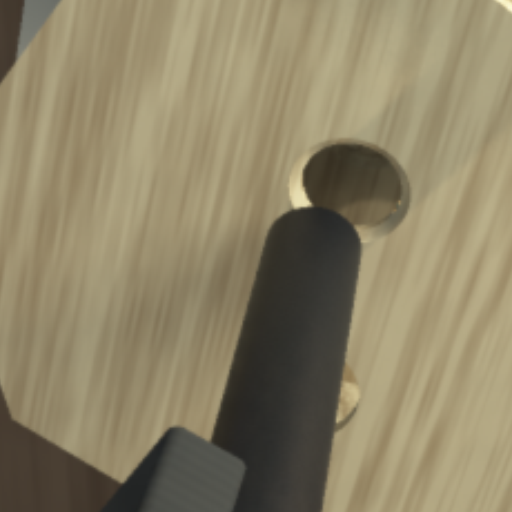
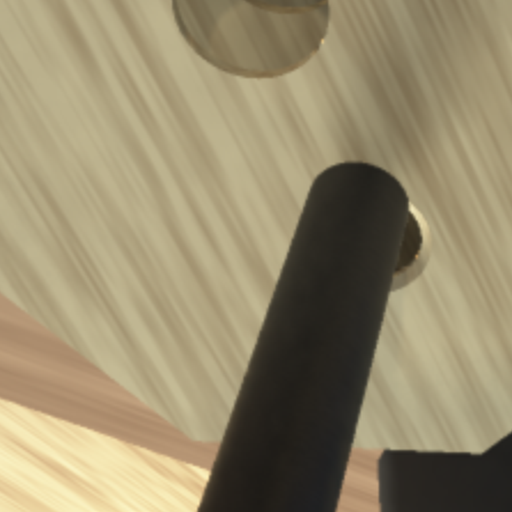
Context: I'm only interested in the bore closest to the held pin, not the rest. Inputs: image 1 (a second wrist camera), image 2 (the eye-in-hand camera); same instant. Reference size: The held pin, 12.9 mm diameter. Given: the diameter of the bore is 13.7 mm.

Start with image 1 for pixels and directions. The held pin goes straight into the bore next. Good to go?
Not yet. Tilt the held pin's back end 3° left and 4° away from the camera, pivoting on its tip. Move the held pin 2 mm right and 8 mm towards the camera. Then slide it straight in.
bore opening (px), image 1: (349, 191)
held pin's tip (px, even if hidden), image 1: (315, 241)
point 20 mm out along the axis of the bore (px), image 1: (324, 275)
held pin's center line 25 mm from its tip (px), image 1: (292, 346)
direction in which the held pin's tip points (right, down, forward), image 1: [-0.05, -0.44, 0.90]
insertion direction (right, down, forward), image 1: [0.02, -0.48, 0.88]
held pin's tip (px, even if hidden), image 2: (361, 196)
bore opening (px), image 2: (369, 241)
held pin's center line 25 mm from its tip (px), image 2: (324, 319)
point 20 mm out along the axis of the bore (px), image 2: (346, 329)
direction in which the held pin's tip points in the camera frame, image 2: [0.05, -0.54, 0.84]
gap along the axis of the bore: 2 mm
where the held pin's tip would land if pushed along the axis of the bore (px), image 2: (363, 187)
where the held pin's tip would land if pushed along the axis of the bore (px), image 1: (317, 232)
